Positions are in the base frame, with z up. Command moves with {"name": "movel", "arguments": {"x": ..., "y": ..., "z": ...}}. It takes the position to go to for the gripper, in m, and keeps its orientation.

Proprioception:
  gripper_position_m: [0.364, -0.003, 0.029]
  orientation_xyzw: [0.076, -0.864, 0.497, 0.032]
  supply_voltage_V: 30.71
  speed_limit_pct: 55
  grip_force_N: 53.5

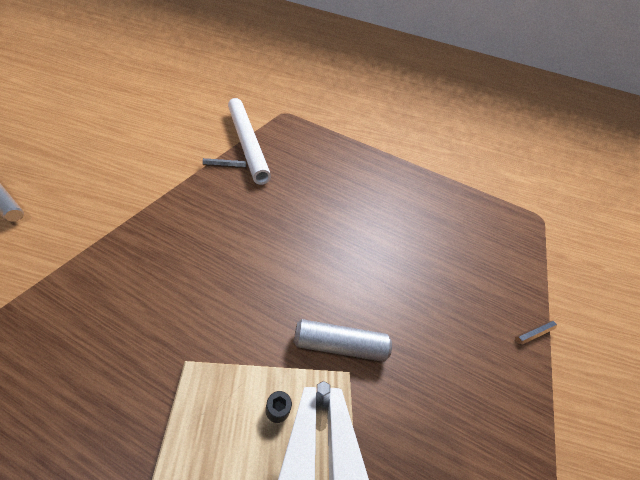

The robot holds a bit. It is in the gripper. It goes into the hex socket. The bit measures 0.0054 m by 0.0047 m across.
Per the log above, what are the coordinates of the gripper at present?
[0.364, -0.003, 0.029]
